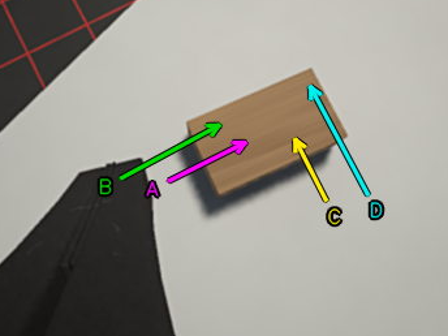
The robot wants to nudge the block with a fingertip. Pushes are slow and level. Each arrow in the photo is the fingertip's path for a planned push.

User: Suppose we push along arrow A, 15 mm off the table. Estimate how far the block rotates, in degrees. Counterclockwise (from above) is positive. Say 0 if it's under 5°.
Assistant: 0
